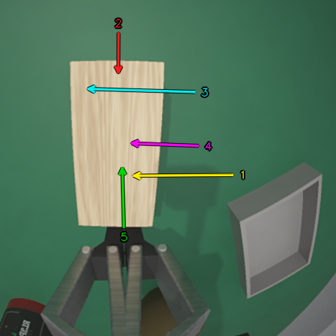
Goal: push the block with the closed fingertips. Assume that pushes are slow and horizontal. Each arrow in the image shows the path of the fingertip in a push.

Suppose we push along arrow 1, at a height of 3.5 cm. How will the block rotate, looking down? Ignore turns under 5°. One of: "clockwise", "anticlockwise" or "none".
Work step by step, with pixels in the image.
The push goes from [232, 174] to [134, 175].
In the image, it goes mostly left.
The center of mass is at [116, 141]. Projected to the push's height, it's at [116, 151].
The push's line passes below the center of mass.
Pushing left, below the center of mass, turns it clockwise.
Answer: clockwise
